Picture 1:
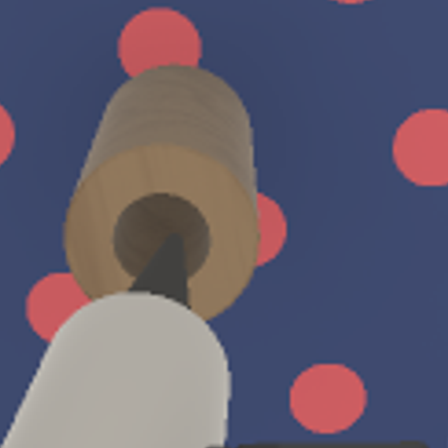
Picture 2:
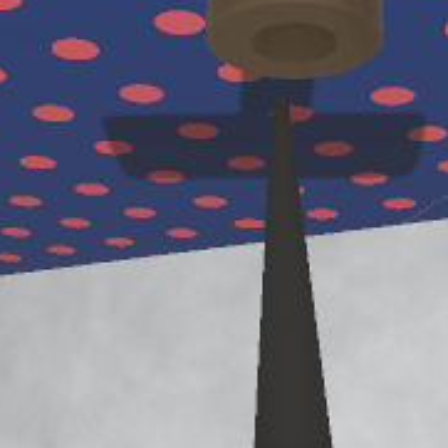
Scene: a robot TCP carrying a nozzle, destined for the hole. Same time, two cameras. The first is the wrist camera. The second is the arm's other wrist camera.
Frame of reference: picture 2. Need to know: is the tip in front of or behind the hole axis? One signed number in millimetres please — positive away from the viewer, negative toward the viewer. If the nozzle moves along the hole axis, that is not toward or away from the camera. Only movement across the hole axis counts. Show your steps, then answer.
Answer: Picture 2: tip at [280, 100], hole at [294, 43]
Picture 1: tip at [174, 241], hole at [161, 240]
Let g be the gap along the axis, d the offset away from picture 2's camera, and s the offset to the right in picture 2
s ≈ -1.7 mm
In picture 2 it looks 7.1 mm out along the axis: 0.89 g + 0.45 d = 7.1
In picture 1 it looks -0.1 mm out along the axis: 0.29 g - 0.95 d + 0.12 s = -0.1
Solving: g = 7.0 mm, d = 2.0 mm
Answer: 2.0
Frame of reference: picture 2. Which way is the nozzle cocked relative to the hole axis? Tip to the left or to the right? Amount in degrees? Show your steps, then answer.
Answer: Tip at [280, 100]
30 mm back along its center line: [289, 344]
If it were straight, that would be at [279, 342]
The difference has a component of 9.6 px to the right
At about 8.69 px/mm, that's 9.6 / 8.69 = 1.1 mm
Its tail end leans asin(1.1 / 30) = 2° that way, so its tip points to the left
Answer: 2° left
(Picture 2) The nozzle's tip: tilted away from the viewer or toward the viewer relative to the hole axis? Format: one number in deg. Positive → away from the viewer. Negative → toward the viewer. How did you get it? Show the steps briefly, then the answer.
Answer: If it were straight, the nozzle would be seen about 66° from end-on
It's seen about 69° from end-on
Its tail end leans 69 - 66 = 3° away from the viewer, so its tip points toward the viewer
Answer: -3
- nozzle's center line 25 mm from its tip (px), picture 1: [156, 308]
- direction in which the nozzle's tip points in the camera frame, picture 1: [0.02, -0.24, 0.97]
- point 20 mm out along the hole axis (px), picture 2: [294, 196]
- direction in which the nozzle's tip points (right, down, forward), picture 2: [-0.04, -0.97, 0.22]
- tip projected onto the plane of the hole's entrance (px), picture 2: [281, 50]
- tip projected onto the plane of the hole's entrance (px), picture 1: [176, 223]
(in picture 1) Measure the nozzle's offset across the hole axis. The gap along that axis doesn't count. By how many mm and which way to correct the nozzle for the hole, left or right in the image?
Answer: 1.4 mm left
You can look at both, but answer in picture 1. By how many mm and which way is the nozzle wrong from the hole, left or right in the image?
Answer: 1.4 mm right
